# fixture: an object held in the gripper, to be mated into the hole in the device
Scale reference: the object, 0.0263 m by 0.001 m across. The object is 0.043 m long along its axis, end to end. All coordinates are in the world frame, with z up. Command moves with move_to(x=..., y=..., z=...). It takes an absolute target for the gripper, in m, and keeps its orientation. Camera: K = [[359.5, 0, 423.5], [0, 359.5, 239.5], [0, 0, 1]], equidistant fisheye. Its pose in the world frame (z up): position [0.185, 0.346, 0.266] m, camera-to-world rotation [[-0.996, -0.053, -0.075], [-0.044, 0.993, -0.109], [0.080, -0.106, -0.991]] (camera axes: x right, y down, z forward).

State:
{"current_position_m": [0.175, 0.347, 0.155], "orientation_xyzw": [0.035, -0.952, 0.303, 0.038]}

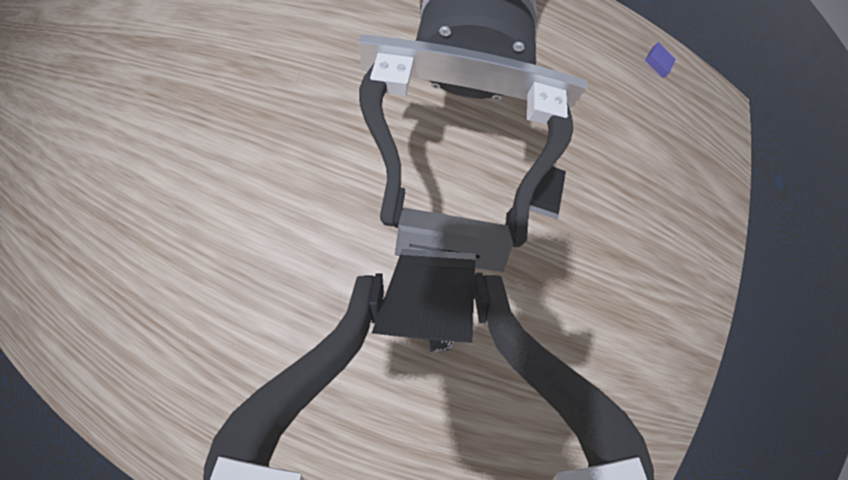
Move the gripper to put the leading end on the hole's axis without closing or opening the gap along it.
move_to(x=0.172, y=0.350, z=0.153)
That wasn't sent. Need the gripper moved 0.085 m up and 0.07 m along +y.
move_to(x=0.175, y=0.417, z=0.240)
